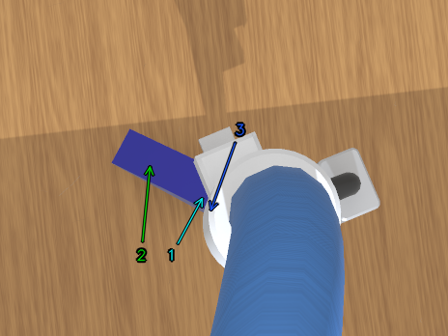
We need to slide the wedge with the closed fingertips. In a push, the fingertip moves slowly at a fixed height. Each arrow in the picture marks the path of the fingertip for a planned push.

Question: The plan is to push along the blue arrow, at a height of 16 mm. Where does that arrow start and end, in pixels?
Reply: From [235, 142] to [210, 209]

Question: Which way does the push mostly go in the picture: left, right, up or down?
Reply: down

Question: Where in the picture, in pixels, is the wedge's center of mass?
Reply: [180, 176]

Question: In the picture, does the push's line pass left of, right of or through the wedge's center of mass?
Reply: Right of it

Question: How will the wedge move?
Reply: It slides, and turns clockwise by about 35° (seen from above).
